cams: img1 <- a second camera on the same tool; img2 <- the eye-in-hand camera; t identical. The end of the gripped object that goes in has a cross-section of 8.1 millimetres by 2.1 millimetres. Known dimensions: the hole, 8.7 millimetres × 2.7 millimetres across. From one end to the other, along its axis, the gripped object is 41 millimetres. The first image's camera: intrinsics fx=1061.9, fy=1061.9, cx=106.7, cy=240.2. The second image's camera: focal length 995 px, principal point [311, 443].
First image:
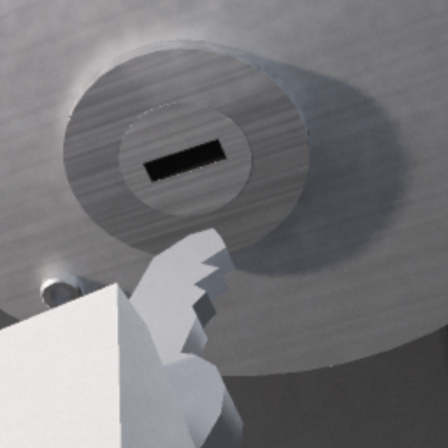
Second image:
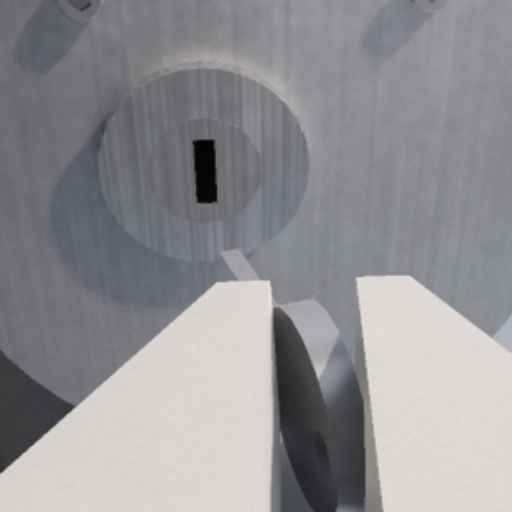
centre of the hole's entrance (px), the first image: [184, 160]
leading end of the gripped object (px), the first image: [205, 241]
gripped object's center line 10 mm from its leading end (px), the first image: [177, 297]
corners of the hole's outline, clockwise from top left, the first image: [142, 163], [218, 138], [227, 158], [152, 182]
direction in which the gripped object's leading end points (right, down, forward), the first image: [0.31, -0.47, 0.83]
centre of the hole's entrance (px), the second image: [205, 172]
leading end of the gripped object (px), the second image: [226, 273]
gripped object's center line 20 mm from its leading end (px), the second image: [278, 354]
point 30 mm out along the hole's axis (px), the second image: [223, 310]
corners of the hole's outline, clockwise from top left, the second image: [192, 139], [214, 138], [217, 202], [196, 203]
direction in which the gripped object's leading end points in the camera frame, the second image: [-0.32, -0.53, 0.78]
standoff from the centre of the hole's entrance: 17.7 mm
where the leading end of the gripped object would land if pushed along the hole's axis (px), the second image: [215, 196]
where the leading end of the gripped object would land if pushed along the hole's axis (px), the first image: [211, 142]
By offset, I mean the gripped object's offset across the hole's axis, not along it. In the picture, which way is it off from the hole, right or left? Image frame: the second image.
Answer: right
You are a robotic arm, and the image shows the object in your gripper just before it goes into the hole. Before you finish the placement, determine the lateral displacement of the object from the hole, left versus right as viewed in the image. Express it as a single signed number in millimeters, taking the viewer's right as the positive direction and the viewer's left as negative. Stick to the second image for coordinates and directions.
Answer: +0.8 mm
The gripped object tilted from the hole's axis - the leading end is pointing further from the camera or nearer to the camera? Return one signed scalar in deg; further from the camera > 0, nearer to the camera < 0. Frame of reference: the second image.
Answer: 8
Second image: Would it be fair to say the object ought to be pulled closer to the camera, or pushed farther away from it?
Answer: pulled
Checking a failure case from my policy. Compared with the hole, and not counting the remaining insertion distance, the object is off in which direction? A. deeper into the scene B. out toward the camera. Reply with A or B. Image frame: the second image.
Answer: A
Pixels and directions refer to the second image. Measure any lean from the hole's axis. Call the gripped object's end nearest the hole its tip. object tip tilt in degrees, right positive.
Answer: -11
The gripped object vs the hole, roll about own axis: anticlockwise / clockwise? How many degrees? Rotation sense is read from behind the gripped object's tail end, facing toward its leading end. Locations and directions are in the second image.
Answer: 3 deg anticlockwise
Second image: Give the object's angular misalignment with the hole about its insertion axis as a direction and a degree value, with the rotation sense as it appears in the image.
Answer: anticlockwise 3 deg
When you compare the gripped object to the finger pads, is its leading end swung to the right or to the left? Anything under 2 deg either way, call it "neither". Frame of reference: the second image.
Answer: left
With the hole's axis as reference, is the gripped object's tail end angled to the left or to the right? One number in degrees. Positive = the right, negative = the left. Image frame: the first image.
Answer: -12
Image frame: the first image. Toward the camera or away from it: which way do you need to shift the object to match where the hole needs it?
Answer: Away
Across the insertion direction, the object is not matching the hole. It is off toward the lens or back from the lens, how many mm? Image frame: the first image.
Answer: Toward the lens, 2.5 mm.
